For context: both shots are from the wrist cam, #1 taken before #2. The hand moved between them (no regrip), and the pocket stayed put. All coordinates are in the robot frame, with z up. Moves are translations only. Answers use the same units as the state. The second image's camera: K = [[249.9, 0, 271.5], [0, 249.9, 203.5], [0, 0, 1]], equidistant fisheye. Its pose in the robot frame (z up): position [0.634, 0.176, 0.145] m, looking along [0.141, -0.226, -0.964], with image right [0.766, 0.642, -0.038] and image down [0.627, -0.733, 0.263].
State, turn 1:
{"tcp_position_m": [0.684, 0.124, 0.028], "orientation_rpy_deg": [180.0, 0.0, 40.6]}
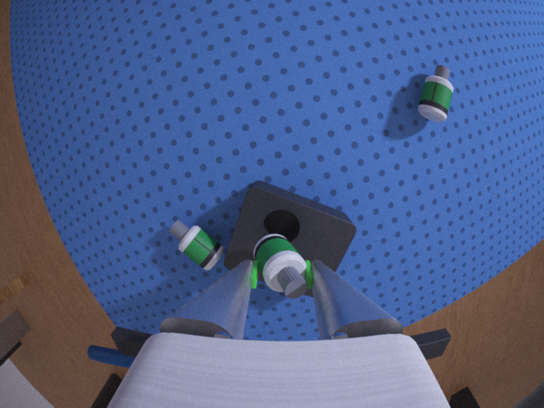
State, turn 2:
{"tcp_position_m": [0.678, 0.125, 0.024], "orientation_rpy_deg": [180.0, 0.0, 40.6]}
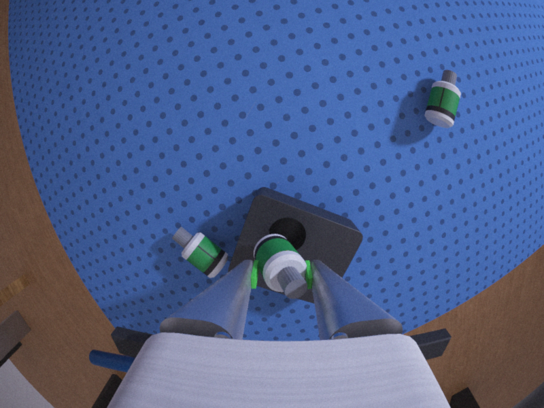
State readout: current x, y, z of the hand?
[0.678, 0.125, 0.024]
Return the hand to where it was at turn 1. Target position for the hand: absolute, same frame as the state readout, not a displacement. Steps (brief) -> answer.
Now at [0.678, 0.125, 0.024]
Move by [0.006, -0.001, 0.004]
x: 0.678 + 0.006 = 0.684
y: 0.125 - 0.001 = 0.124
z: 0.024 + 0.004 = 0.028
Final answer: [0.684, 0.124, 0.028]
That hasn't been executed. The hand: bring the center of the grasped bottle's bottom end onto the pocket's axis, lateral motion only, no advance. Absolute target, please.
[0.682, 0.135, 0.024]
